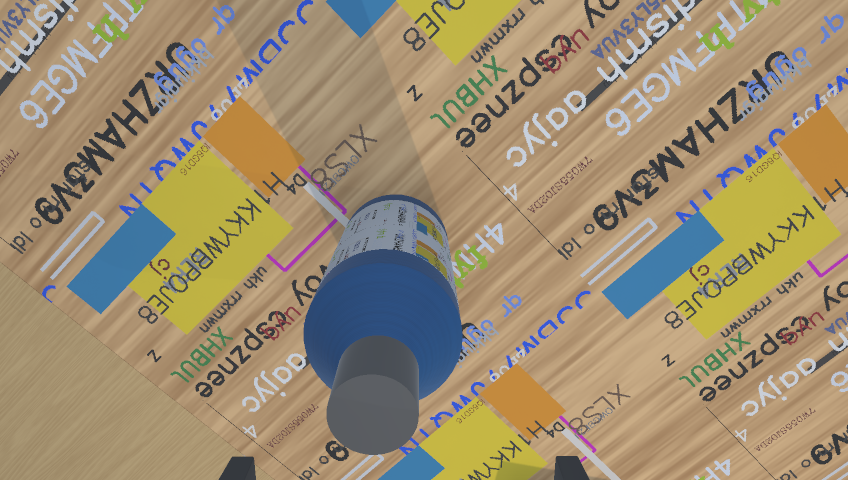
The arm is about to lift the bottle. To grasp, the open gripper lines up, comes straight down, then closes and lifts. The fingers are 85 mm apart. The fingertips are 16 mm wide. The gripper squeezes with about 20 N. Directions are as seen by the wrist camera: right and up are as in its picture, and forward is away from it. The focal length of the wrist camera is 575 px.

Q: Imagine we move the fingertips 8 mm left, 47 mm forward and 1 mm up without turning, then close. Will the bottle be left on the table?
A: Yes.

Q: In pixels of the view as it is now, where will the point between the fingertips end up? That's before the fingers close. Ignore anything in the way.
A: [387, 423]
